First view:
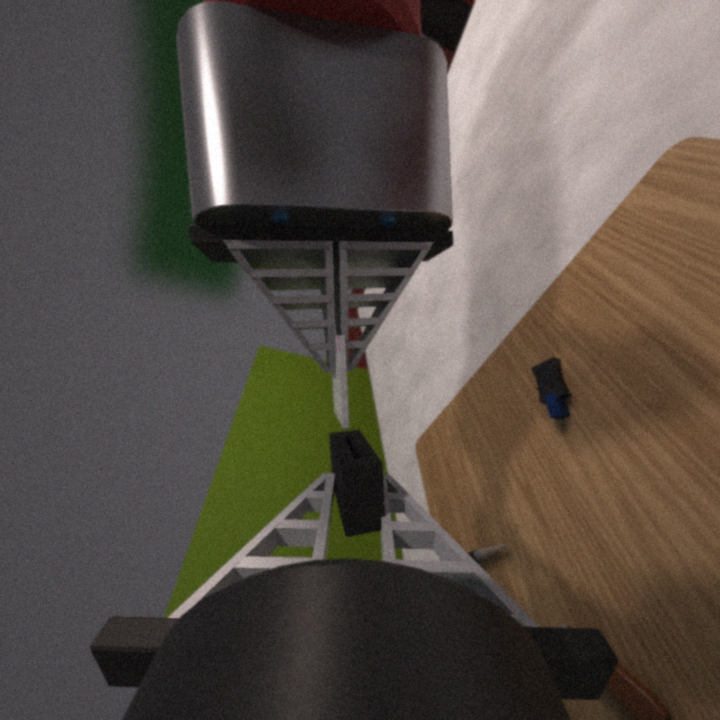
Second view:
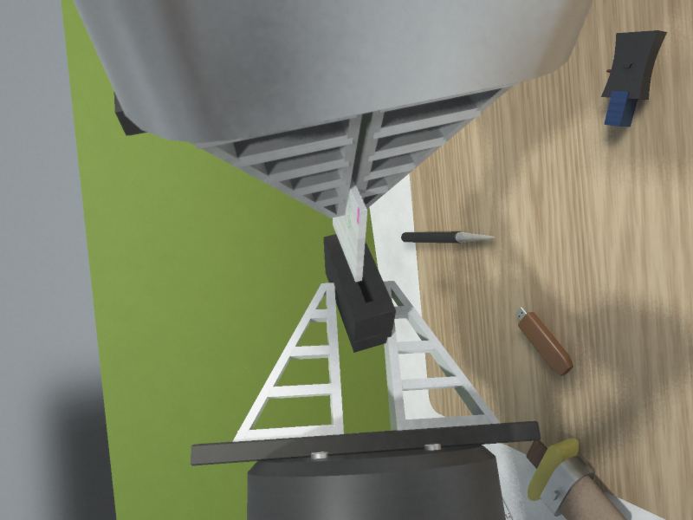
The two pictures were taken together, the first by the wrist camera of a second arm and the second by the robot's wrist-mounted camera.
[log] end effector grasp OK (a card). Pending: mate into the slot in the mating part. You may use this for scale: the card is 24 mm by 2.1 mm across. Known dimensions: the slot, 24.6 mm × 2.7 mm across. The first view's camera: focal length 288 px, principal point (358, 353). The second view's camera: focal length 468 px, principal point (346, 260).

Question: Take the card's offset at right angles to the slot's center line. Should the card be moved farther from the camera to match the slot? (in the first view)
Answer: No
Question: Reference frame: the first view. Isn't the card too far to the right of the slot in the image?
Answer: No
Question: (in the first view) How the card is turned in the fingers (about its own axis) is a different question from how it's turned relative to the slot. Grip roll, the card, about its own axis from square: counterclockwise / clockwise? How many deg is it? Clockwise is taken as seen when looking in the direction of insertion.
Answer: 0 degrees
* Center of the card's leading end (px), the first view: (340, 419)
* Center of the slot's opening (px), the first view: (351, 445)
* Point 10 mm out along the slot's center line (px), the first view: (350, 419)
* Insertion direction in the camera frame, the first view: [0.06, 1.00, 0.06]
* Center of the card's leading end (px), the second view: (346, 251)
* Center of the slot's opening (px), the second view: (357, 271)
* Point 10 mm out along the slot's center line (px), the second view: (358, 253)
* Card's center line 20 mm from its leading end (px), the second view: (347, 208)
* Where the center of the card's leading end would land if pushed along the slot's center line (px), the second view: (346, 269)
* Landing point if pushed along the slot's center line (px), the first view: (342, 444)
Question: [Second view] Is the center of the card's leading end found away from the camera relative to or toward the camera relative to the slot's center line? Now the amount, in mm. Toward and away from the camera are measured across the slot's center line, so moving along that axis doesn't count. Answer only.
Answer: Away, 0.5 mm
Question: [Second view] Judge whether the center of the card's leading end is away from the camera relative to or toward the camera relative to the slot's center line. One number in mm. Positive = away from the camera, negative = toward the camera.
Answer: 0.5
